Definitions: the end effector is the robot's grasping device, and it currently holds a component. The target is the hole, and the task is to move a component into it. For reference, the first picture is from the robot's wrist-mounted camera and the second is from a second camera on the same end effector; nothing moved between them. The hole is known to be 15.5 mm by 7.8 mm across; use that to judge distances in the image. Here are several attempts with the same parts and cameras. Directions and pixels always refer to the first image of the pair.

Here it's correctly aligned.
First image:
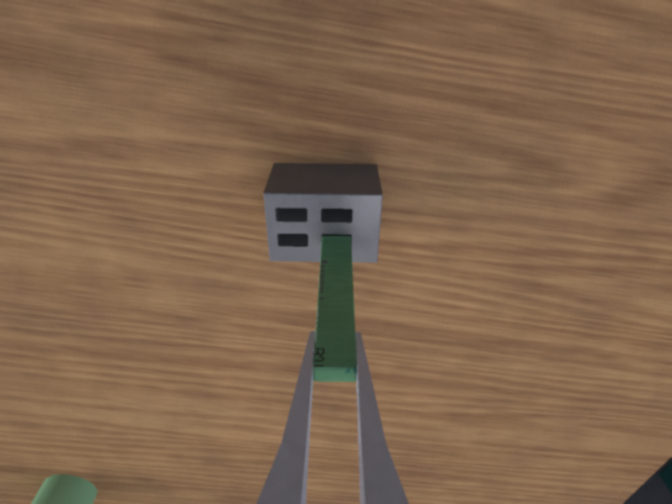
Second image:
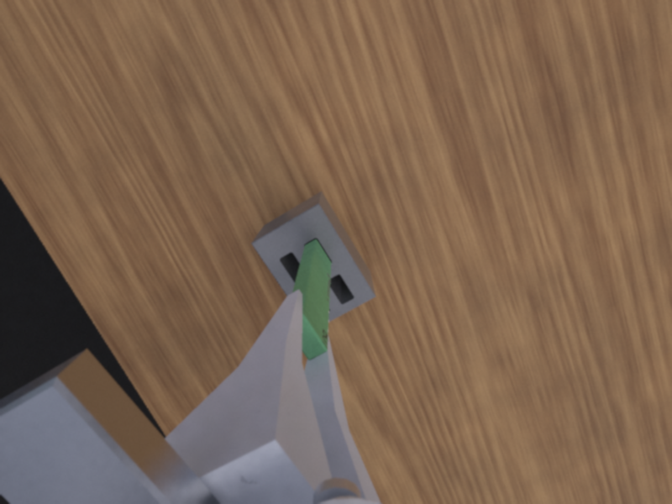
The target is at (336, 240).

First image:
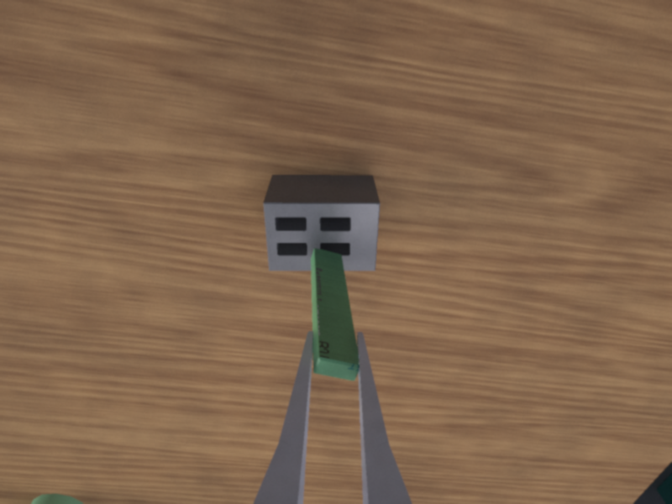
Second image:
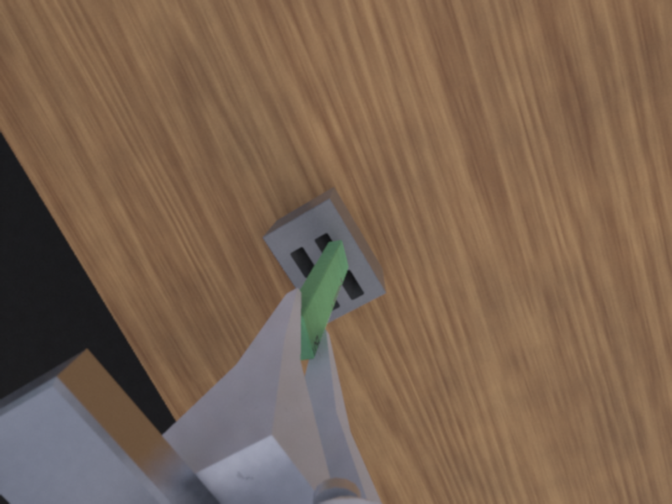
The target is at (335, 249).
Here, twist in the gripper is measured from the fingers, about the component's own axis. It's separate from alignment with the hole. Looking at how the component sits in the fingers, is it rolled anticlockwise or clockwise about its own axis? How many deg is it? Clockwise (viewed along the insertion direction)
17° clockwise
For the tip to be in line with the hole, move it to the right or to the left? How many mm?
4.6 mm right
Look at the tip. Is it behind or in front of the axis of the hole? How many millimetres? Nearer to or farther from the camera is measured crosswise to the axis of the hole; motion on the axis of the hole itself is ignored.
3.2 mm behind
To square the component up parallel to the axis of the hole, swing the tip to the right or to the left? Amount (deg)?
3° right
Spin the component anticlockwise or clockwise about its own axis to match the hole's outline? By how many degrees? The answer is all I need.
17° anticlockwise
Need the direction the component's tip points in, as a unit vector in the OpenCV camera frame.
[-0.06, -0.43, 0.90]

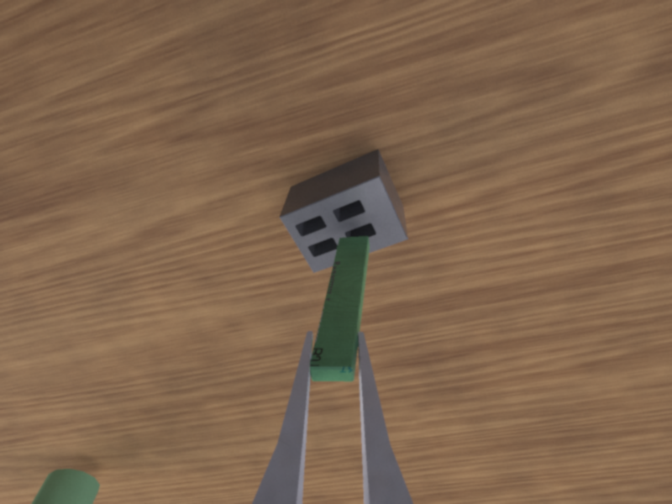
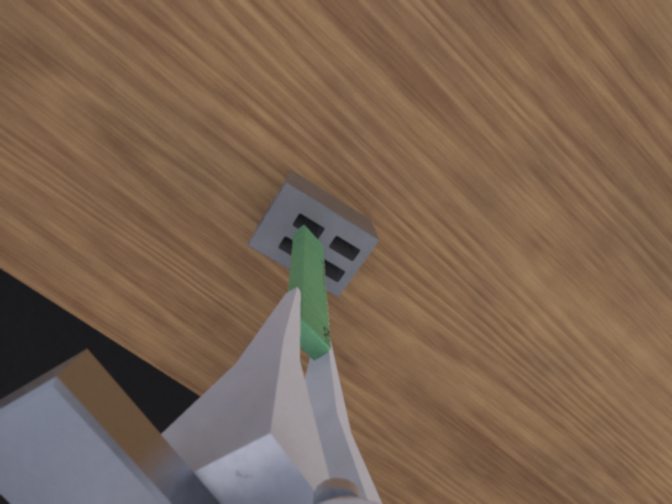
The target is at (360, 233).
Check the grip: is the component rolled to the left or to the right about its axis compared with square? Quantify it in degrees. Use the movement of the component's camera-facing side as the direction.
8° left
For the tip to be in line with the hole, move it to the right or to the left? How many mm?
2.8 mm right
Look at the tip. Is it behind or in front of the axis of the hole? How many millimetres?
1.4 mm in front
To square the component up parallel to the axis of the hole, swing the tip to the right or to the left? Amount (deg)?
4° left
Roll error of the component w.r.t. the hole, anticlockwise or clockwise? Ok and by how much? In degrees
18° clockwise
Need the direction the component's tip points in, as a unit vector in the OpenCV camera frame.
[0.13, -0.54, 0.83]
